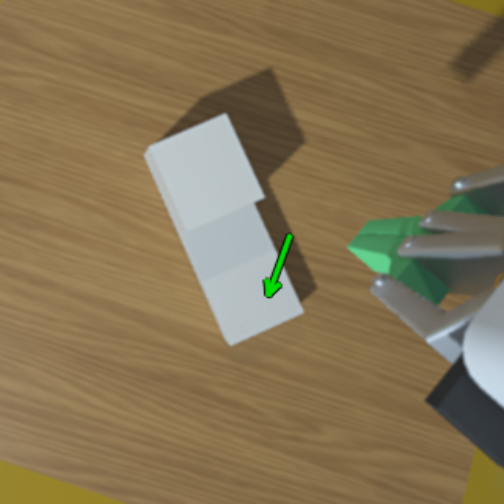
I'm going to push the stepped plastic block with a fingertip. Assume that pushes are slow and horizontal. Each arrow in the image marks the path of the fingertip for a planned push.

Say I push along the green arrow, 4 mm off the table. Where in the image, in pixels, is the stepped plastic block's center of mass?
(213, 207)

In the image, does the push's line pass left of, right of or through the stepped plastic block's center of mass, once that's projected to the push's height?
Right of it

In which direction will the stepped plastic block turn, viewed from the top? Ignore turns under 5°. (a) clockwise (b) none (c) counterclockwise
a
